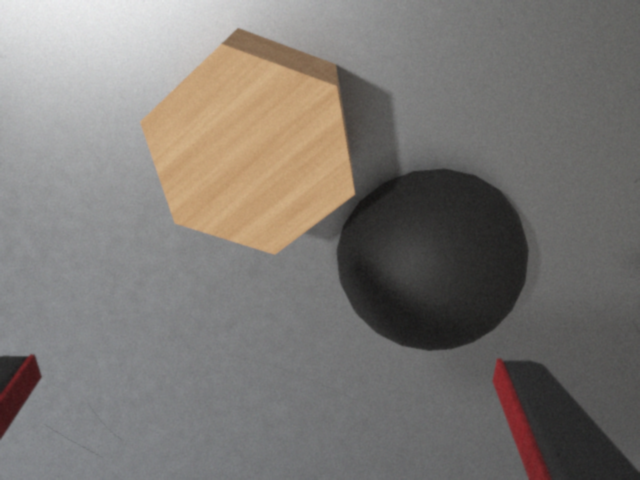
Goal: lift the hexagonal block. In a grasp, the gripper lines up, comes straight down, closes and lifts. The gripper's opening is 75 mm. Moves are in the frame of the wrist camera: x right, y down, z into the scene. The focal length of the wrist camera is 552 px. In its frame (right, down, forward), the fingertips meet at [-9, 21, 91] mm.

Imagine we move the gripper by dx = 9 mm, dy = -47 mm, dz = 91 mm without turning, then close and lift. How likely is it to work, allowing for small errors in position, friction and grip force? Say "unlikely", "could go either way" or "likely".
unlikely

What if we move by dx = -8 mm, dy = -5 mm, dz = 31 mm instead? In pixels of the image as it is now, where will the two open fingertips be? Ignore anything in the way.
[73, 310] and [412, 313]
